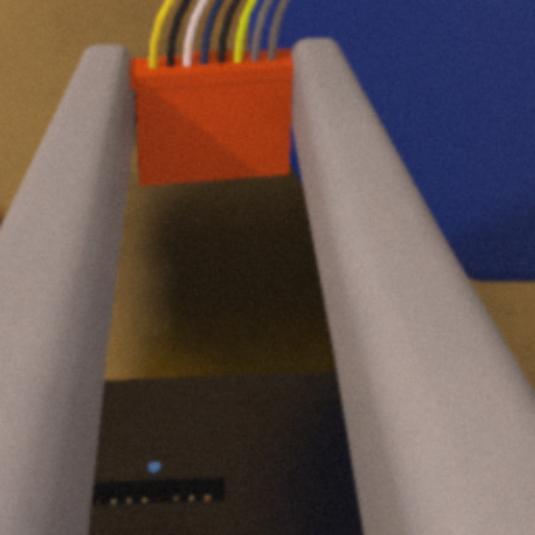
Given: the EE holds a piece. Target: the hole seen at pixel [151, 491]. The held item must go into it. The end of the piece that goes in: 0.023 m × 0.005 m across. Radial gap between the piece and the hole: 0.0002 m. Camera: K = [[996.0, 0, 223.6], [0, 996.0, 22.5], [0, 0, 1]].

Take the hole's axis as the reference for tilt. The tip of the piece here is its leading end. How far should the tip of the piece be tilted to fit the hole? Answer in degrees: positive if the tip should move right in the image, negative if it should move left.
+2°
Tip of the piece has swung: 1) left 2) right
1
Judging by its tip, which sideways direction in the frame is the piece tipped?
Left
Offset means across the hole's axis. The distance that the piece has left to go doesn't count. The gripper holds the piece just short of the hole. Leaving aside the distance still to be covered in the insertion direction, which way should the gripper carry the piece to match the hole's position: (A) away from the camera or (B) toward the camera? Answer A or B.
B
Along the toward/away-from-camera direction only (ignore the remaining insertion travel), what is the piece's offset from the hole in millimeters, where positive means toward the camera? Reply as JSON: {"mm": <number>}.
{"mm": -7.0}
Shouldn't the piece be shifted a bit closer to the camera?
Yes
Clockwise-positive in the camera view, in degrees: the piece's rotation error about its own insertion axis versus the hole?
-9°
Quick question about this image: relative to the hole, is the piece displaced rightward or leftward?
It's displaced rightward.
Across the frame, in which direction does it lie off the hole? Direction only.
right
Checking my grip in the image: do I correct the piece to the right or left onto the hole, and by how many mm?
Left, 13.6 mm
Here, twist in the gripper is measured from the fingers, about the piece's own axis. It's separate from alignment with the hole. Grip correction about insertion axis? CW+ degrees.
+7°
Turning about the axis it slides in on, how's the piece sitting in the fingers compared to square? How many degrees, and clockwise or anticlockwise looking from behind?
7 degrees anticlockwise
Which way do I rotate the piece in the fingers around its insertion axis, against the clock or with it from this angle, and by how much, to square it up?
With the clock, 7°
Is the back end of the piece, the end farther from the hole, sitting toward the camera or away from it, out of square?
Toward the camera
